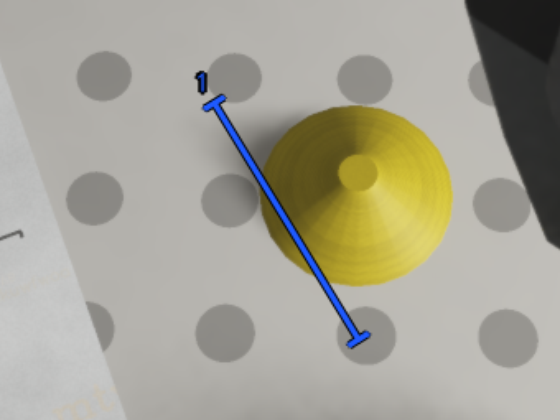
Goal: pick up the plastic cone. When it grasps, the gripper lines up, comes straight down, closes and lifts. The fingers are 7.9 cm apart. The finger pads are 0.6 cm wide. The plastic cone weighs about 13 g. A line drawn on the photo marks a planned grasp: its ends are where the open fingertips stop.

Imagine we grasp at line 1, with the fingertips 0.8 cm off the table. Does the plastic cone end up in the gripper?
No.
